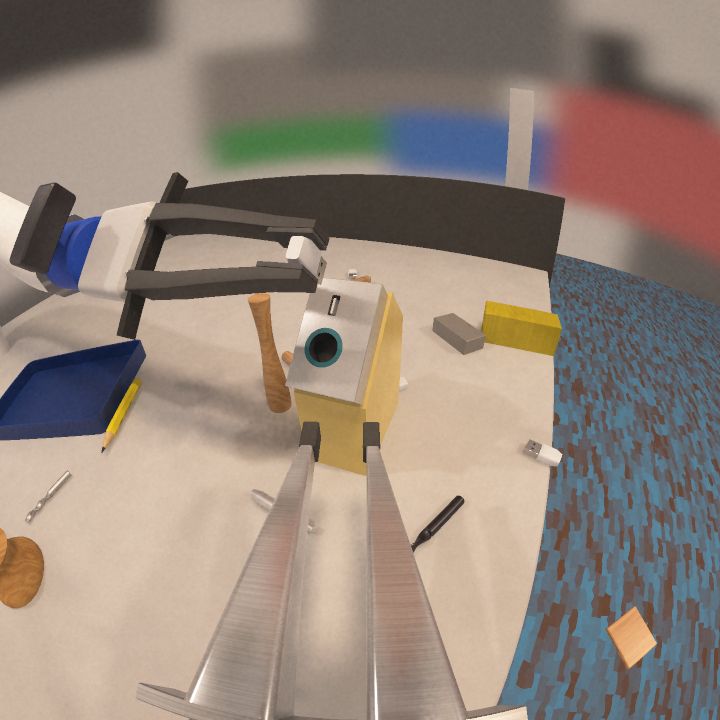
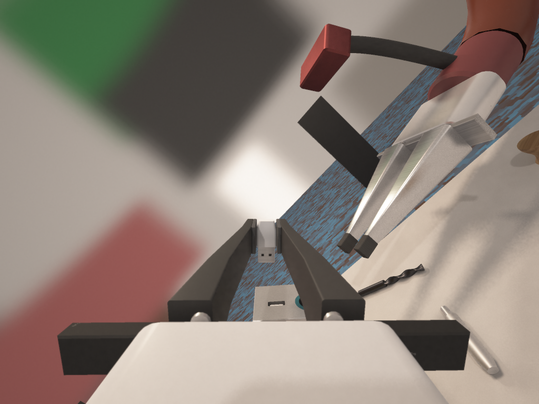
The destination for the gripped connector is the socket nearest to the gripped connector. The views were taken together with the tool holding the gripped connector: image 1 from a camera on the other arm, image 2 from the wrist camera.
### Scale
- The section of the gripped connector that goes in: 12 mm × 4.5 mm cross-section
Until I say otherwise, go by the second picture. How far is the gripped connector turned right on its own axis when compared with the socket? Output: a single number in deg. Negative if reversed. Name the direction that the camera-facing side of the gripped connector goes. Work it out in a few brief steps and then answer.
Across its tip, its midline runs from [258, 261] to [274, 261]
Matched to the socket, that would run from [258, 261] to [274, 261]
So it's rolled about 0°
Answer: 0

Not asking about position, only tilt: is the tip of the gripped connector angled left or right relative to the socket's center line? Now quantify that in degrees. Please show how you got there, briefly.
Tip at [266, 261]
30 mm back along its center line: [266, 221]
If it were straight, that would be at [263, 221]
The difference has a component of 2.8 px right
At about 1.43 px/mm, that's 2.8 / 1.43 = 2.0 mm
Its rear end leans asin(2.0 / 30) = 4° that way, so its tip points left
Answer: Left, 4 degrees

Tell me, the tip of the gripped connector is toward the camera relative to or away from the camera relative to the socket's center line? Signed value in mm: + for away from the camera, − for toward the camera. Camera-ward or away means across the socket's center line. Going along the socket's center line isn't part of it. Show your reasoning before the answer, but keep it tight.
The second picture: tip at [266, 261], socket at [276, 303]
The first picture: tip at [320, 273], socket at [334, 305]
Let g be the gap along the axis, d the offset away from the second picture's camera, and s the offset to the right in the second picture
s ≈ -5.4 mm
In the second picture it looks 28.7 mm out along the axis: 0.83 g + 0.56 d + 0.01 s = 28.7
In the first picture it looks 16.3 mm out along the axis: 0.48 g - 0.72 d - 0.51 s = 16.3
Solving: g = 32.7 mm, d = 3.0 mm
Answer: +3.0

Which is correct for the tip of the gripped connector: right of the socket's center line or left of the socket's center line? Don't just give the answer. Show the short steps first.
Tip at [266, 261], socket at [276, 303]
Gap along the axis ≈ 32.7 mm
Pushed straight in, it lands at [269, 301]
Its miss has a component of 7.2 px left
Scale that way ≈ 1.34 px/mm
Offset = 7.2 / 1.34 = 5.4 mm
Answer: Left
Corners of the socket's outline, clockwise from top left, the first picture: [332, 294], [340, 295], [335, 316], [327, 315]
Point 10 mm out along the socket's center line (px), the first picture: [328, 299]
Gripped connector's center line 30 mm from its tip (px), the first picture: [295, 247]
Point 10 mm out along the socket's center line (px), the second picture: [275, 291]
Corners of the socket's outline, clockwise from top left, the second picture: [267, 301], [284, 300], [285, 305], [267, 306]
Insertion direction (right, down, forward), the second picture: [0.06, 0.98, 0.21]
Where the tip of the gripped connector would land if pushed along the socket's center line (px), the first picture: [340, 297]

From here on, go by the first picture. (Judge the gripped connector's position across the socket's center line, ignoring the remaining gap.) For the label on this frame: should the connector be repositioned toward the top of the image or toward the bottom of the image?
Bottom

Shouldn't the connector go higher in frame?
No
